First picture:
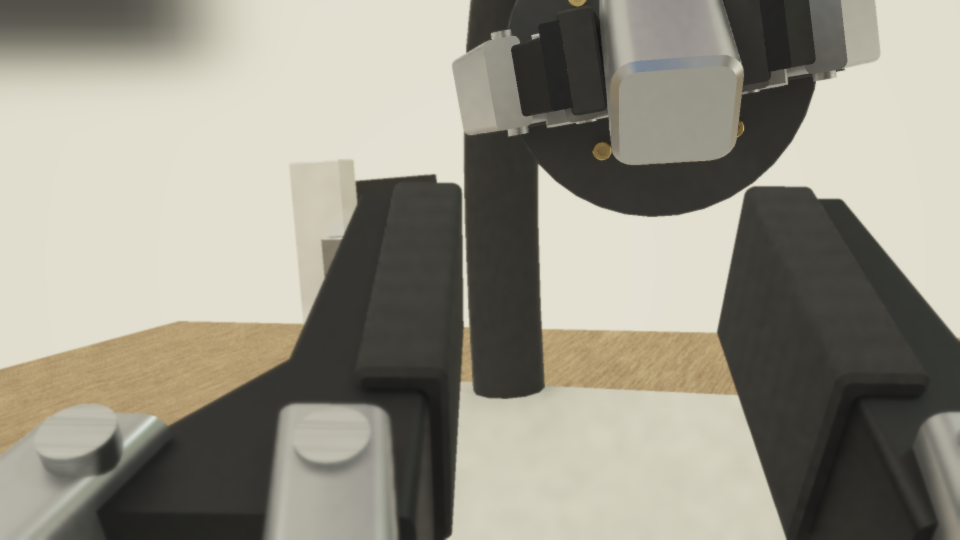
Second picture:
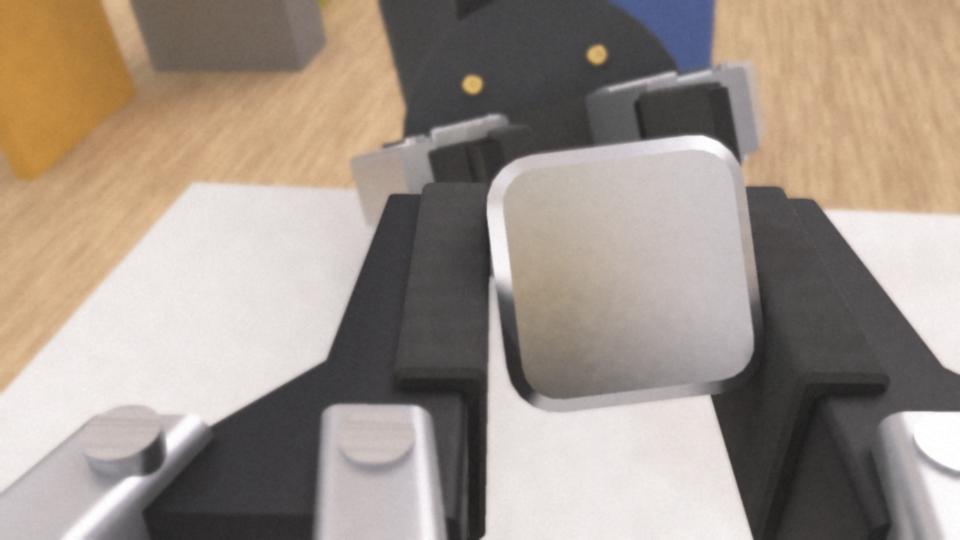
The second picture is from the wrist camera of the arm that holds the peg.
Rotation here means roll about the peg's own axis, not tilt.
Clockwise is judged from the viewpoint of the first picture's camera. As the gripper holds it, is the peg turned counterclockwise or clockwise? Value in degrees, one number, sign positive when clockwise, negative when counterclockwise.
8
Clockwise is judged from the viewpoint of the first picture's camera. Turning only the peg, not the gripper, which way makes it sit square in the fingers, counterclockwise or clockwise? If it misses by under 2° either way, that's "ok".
counterclockwise
